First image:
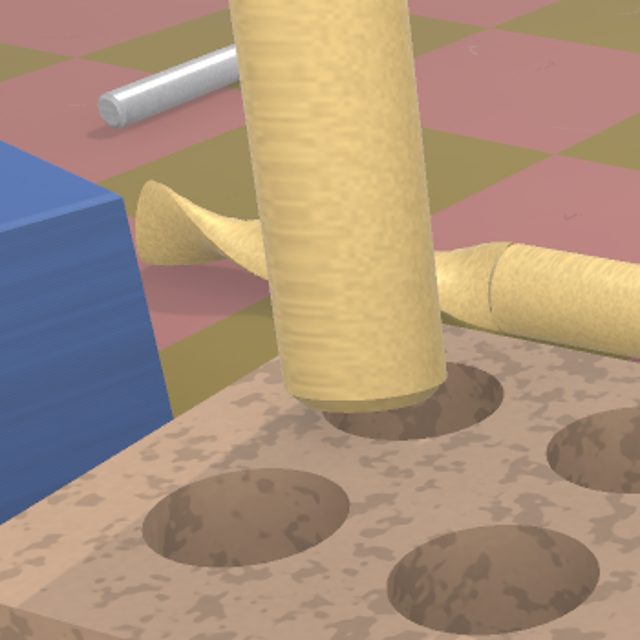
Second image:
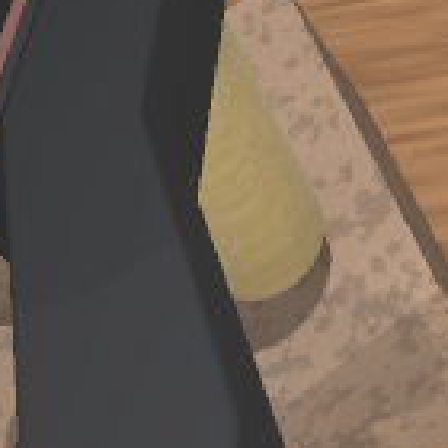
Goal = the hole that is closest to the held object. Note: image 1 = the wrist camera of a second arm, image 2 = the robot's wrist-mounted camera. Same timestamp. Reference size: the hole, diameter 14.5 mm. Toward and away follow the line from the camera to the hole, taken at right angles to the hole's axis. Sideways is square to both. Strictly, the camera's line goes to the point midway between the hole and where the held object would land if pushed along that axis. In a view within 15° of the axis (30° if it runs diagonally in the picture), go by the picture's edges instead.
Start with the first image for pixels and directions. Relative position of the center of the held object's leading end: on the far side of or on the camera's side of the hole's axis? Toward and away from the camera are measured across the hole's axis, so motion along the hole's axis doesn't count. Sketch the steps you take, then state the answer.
The first image: leading end at (368, 396), hole at (413, 399)
The second image: leading end at (267, 242), hole at (264, 281)
Let g be the gap along the axis, d the offset away from the first image's camera, and s the offset to the right in the first image
s ≈ -3.5 mm
In the first image it looks 0.5 mm out along the axis: 0.9 g + 0.43 d + 0.01 s = 0.5
In the second image it looks 2.8 mm out along the axis: 0.58 g - 0.74 d - 0.34 s = 2.8
Solving: g = 1.2 mm, d = -1.2 mm
Answer: Camera's side
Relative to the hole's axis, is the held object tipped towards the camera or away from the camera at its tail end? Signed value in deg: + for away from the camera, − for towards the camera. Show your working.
If it were straight, the held object would be seen about 65° from end-on
It's seen about 77° from end-on
Its tail end leans 77 - 65 = 12° away from the camera, so its leading end points towards the camera
Answer: +12
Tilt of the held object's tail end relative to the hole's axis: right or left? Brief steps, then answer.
Leading end at (368, 396)
20 mm back along its center line: (336, 136)
If it were straight, that would be at (328, 148)
The difference has a component of 8.9 px right
At about 13.85 px/mm, that's 8.9 / 13.85 = 0.6 mm
Its tail end leans asin(0.6 / 20) = 2° that way, so its leading end points left
Answer: Right
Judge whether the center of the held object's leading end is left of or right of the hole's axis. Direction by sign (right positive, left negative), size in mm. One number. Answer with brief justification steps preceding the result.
Leading end at (368, 396), hole at (413, 399)
Gap along the axis ≈ 1.2 mm
Pushed straight in, it lands at (370, 410)
Its miss has a component of 44.4 px left
Scale that way ≈ 12.73 px/mm
Offset = 44.4 / 12.73 = 3.5 mm
Answer: -3.5
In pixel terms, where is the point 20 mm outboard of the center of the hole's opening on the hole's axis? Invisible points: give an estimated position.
(378, 155)
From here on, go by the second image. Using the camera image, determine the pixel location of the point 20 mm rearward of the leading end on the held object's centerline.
(223, 169)
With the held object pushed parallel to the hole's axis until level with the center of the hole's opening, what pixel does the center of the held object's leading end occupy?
(272, 247)
